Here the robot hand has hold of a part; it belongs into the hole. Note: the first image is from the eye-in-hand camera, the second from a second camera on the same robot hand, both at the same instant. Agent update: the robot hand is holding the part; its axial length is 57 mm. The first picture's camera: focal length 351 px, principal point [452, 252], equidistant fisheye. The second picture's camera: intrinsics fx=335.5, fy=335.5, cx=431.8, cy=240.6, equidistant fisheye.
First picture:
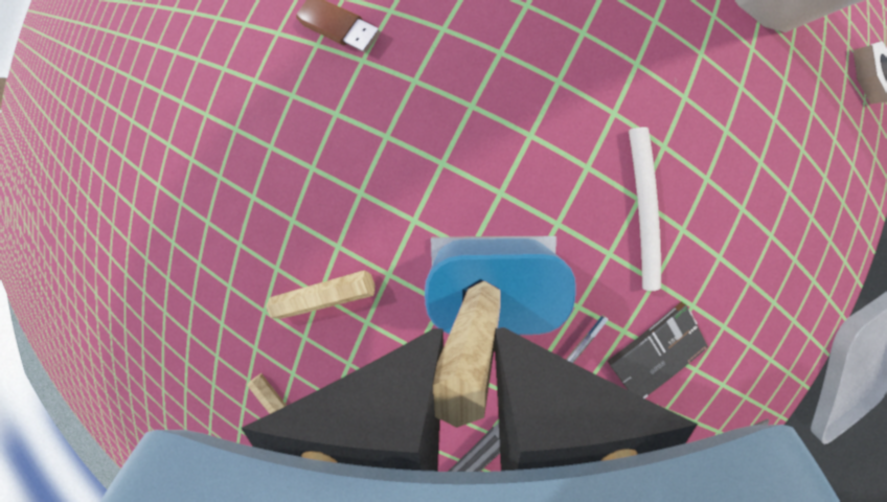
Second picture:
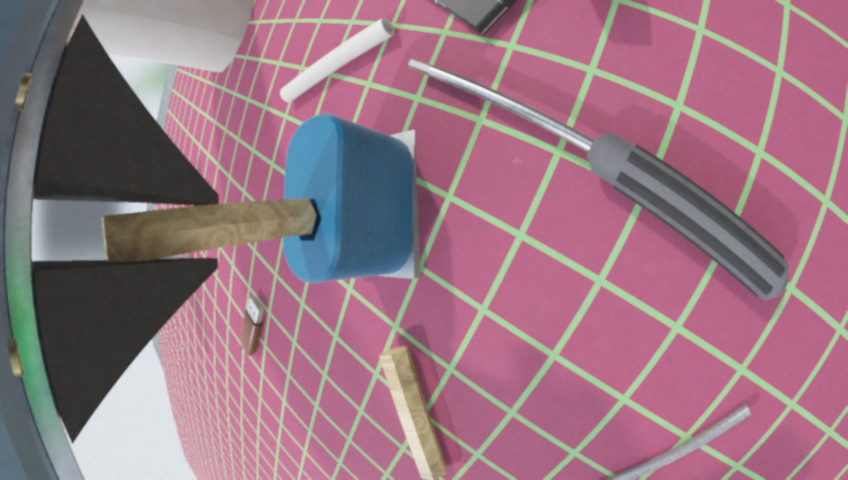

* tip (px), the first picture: [484, 298]
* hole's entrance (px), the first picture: [480, 299]
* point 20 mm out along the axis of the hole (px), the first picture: [483, 322]
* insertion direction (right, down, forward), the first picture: [0.04, -0.19, 0.98]
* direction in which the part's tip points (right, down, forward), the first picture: [0.17, -0.21, 0.96]
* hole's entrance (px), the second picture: [307, 219]
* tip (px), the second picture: [303, 216]
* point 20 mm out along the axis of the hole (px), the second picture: [247, 216]
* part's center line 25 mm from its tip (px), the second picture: [227, 224]
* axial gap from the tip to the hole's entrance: 0.9 mm
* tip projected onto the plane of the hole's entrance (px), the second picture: [306, 216]
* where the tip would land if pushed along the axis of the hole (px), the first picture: [484, 297]
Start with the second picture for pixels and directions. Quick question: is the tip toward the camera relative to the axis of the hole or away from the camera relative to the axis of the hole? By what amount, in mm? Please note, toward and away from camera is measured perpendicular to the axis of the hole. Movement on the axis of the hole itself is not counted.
0.6 mm away
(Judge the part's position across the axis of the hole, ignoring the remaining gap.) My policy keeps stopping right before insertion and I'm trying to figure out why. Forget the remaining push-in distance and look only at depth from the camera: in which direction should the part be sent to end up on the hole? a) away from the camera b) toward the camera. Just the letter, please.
b
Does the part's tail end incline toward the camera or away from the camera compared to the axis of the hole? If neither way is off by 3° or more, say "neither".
neither
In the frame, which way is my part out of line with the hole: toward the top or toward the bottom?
top
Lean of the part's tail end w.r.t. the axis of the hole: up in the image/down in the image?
down
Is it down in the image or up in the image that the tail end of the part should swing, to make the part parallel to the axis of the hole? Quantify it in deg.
7° up
